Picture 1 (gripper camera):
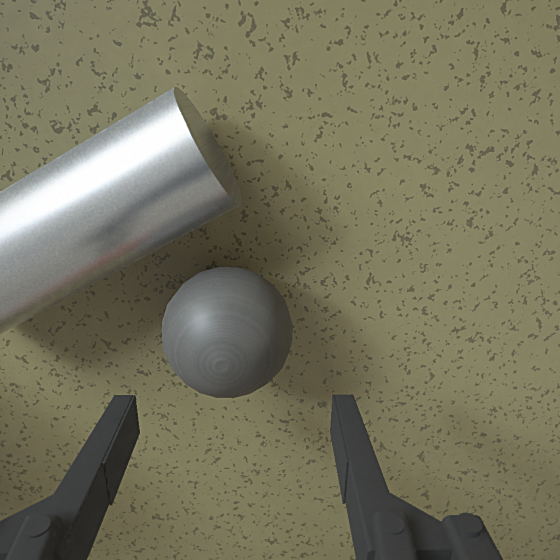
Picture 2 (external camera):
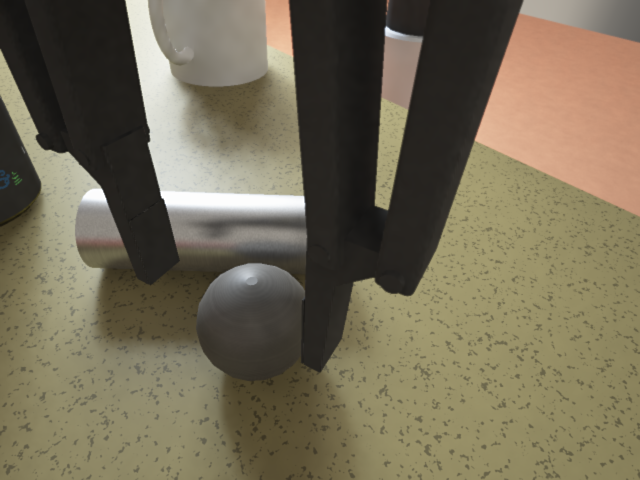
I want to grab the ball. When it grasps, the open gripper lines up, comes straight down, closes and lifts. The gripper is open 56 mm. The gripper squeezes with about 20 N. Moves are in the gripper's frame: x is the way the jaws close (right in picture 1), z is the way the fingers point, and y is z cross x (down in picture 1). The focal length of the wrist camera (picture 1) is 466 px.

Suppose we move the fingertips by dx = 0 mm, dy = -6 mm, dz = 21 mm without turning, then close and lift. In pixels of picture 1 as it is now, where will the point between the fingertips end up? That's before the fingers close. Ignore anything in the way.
(240, 359)

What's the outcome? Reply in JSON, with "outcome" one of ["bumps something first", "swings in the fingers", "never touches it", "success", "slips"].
{"outcome": "success"}

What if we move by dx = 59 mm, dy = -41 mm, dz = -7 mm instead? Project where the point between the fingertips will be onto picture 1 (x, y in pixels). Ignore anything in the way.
(470, 292)

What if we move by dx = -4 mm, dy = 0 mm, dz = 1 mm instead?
(221, 411)

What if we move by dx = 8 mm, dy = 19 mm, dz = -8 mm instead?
(261, 483)

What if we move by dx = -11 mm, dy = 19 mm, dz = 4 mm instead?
(201, 454)

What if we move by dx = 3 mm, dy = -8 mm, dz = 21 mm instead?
(247, 354)

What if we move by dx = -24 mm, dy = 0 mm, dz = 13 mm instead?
(162, 387)
